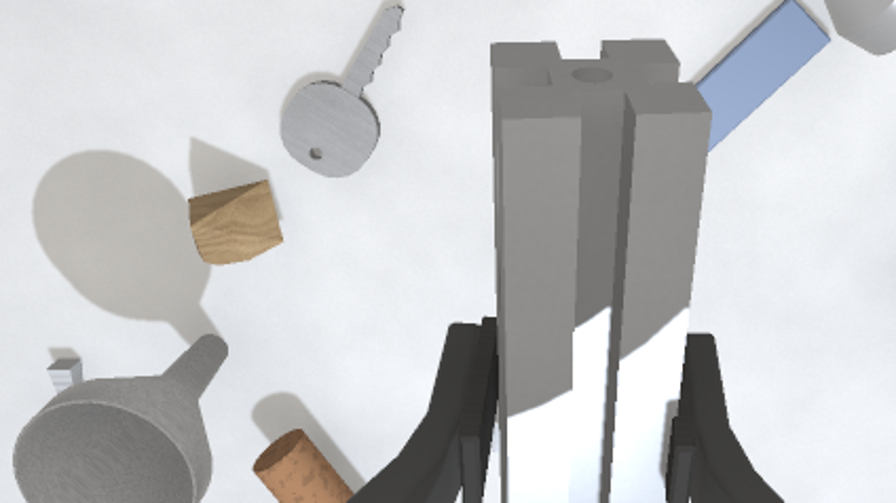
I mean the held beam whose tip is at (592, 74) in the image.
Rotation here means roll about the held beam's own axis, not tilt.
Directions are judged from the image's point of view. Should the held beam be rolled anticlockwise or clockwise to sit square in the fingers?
Clockwise
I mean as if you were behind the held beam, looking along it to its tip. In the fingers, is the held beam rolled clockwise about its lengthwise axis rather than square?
Yes
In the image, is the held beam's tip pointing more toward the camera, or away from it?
Toward
